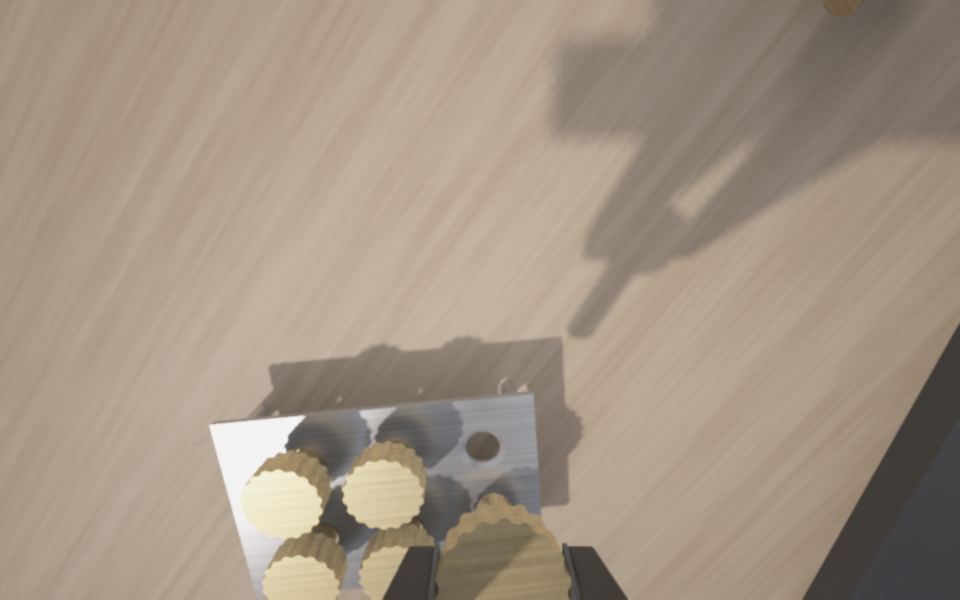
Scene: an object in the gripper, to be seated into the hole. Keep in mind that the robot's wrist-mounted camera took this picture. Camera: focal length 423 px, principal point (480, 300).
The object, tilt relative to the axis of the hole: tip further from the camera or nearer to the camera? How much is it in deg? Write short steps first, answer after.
If it were straight, the object would be seen about 41° from end-on
It's seen about 19° from end-on
Its tail end leans 41 - 19 = 22° nearer to the camera, so its tip points further from the camera
Answer: 22° further
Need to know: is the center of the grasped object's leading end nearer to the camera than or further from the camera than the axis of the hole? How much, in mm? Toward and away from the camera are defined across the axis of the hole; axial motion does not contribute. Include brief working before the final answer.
Tip at (494, 512), hole at (482, 449)
Gap along the axis ≈ 25.3 mm
Pushed straight in, it lands at (488, 443)
Its miss has a component of 5.0 px nearer to the camera
Scale that way ≈ 3.29 px/mm
Offset = 5.0 / 3.29 = 1.5 mm
Answer: 1.5 mm nearer
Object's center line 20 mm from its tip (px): (499, 555)
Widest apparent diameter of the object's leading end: 38 px
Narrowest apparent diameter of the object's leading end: 36 px
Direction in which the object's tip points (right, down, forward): [-0.01, 0.14, 0.99]
